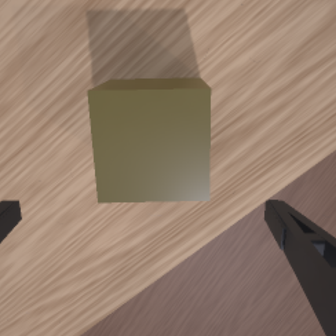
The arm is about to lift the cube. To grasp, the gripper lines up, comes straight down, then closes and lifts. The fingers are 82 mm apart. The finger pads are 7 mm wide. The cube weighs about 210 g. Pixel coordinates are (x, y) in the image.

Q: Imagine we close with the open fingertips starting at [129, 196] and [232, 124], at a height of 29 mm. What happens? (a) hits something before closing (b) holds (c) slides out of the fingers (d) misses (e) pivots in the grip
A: c
